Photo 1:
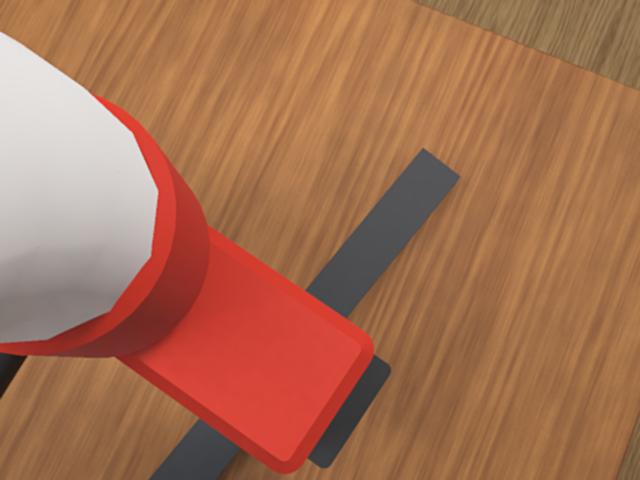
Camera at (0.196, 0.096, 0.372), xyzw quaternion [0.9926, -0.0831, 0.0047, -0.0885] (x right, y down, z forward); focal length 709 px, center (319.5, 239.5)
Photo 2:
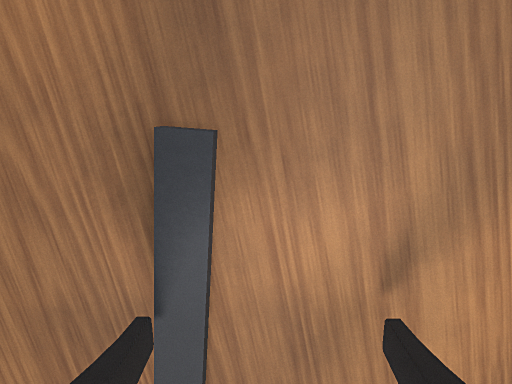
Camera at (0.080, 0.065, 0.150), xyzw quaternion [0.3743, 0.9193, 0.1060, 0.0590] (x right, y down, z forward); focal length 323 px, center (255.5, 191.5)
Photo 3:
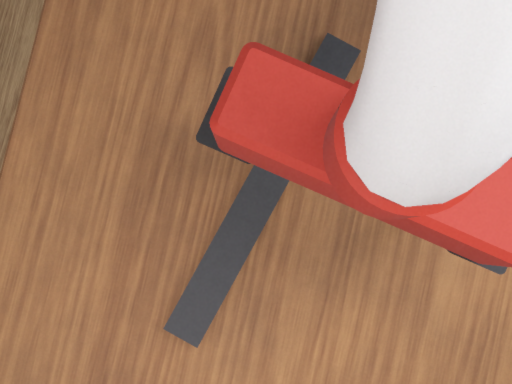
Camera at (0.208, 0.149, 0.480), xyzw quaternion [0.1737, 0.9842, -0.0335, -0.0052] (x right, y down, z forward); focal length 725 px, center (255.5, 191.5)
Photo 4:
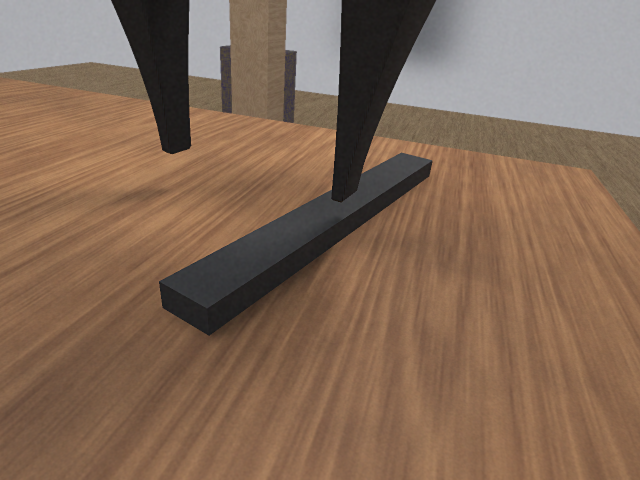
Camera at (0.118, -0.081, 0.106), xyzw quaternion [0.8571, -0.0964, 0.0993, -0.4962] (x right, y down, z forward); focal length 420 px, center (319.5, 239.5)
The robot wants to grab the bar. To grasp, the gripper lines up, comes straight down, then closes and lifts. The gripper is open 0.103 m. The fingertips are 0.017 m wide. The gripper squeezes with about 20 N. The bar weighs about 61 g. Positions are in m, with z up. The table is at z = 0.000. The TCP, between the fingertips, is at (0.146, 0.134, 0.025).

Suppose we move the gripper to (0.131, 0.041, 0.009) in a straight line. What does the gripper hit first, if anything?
Nothing
